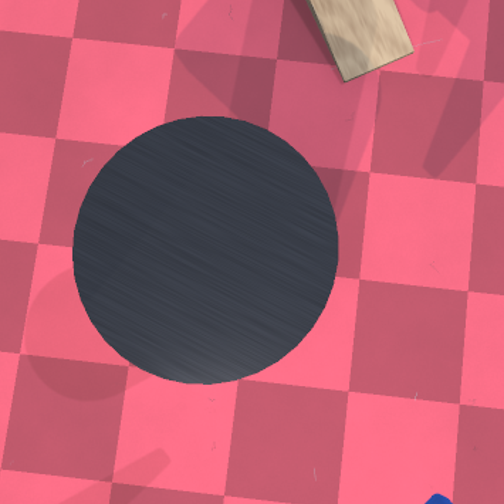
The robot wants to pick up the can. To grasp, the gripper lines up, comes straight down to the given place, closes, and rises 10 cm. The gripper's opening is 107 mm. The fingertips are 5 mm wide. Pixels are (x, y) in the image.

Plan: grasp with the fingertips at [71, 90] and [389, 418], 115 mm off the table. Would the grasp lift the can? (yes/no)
yes
